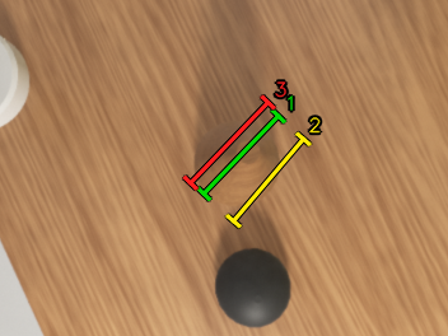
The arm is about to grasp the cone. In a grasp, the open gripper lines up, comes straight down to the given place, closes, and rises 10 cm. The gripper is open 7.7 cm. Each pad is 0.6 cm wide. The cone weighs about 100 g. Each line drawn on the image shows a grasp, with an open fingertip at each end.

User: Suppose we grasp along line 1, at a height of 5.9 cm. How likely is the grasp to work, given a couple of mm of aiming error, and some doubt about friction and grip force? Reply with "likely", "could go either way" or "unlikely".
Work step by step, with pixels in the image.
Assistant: Open fingertips: [203, 193] and [278, 115]
Way in: clear.
The fingers overlap it by 2.9 cm from their tips.
Width at the pads: 3.4 cm
Once gripped, the pads press on it about 20° from head-on.
Weight: about 100 g
Center of mass: [239, 160], 0.2 cm horizontally from the middle of where it's gripped
The pads can hold that.
Answer: likely
